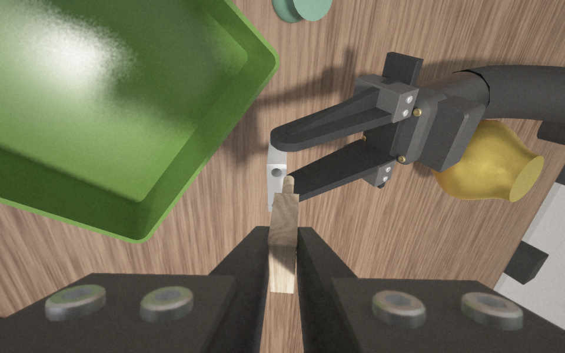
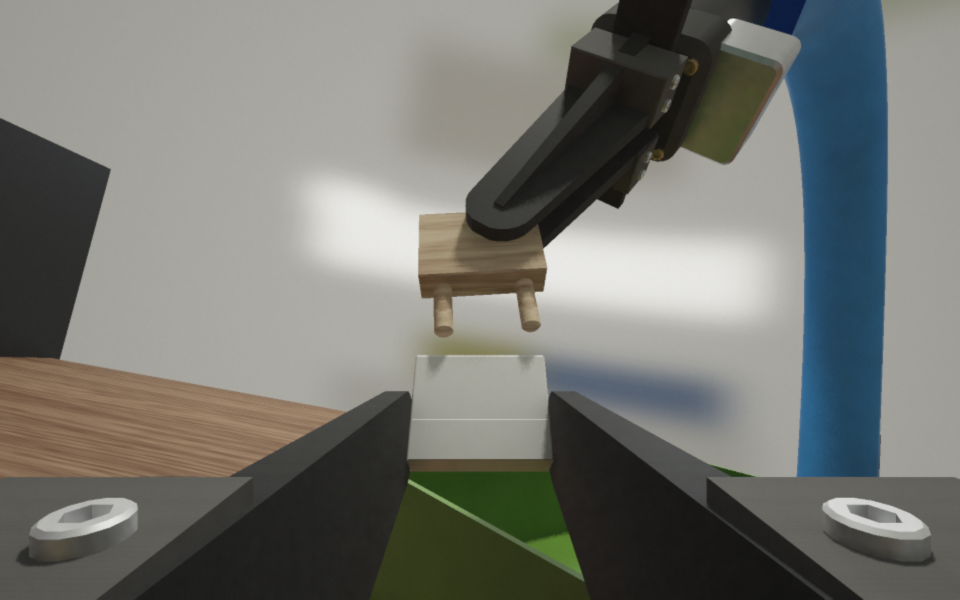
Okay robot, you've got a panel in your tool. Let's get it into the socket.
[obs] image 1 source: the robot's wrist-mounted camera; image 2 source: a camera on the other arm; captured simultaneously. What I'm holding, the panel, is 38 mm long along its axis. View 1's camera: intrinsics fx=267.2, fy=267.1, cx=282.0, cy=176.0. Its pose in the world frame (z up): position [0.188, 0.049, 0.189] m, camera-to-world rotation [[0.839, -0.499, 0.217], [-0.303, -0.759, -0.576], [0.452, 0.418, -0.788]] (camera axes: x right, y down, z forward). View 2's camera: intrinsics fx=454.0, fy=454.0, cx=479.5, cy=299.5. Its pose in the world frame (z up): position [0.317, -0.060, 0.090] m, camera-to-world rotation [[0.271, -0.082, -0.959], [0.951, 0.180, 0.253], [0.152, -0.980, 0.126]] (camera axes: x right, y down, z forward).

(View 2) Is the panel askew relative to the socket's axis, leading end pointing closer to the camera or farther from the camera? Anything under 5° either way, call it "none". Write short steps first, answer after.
Leading end at (487, 330)
30 mm back along its center line: (479, 243)
If it were straight, that would be at (486, 238)
The difference has a component of 4.4 px farther from the camera
At about 2.46 px/mm, that's 4.4 / 2.46 = 1.8 mm
Its tail end leans asin(1.8 / 30) = 3° that way, so its leading end points closer to the camera
Answer: none
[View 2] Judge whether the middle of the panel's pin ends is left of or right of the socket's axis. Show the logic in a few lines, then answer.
Leading end at (487, 330), socket at (479, 363)
Gap along the axis ≈ 5.9 mm
Pushed straight in, it lands at (488, 352)
Its miss has a component of 8.2 px right
Scale that way ≈ 4.23 px/mm
Offset = 8.2 / 4.23 = 1.9 mm
Answer: right
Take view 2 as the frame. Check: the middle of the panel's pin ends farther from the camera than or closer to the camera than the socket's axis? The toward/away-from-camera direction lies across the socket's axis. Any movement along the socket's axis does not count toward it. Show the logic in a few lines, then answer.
View 2: leading end at (487, 330), socket at (479, 363)
View 1: leading end at (288, 195), socket at (276, 190)
Let g be the gap along the axis, d the offset away from view 2's camera, and s the offset to the right in view 2
s ≈ 1.9 mm
In view 2 it looks 7.8 mm out along the axis: 0.89 g - 0.46 d = 7.8
In view 1 it looks 5.5 mm across the axis (right is positive): -1.0 d - 0.03 s = 5.5
Solving: g = 5.9 mm, d = -5.6 mm
Answer: closer
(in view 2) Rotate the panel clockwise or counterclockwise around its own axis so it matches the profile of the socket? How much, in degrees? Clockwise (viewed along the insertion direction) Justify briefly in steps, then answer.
Across its leading end, its midline runs from (434, 334) to (540, 327)
Matched to the socket, that would run from (434, 334) to (540, 327)
So it's rolled about 0°
Answer: 0°
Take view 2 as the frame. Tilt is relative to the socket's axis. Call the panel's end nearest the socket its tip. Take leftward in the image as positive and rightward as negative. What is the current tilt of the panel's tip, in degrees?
-4°
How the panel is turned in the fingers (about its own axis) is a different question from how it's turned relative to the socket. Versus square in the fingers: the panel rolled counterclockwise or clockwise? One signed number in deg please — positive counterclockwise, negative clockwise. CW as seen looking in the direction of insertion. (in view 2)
0
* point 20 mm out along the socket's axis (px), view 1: (275, 220)
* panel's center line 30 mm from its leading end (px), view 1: (283, 251)
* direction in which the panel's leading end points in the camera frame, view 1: [0.08, -0.66, 0.75]
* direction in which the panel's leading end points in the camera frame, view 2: [0.07, 0.78, -0.63]
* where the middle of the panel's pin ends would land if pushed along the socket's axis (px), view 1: (288, 187)
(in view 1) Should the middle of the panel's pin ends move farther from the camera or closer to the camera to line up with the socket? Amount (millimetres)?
farther, 1.9 mm
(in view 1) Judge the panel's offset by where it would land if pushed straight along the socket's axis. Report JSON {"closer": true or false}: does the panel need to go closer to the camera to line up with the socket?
{"closer": false}
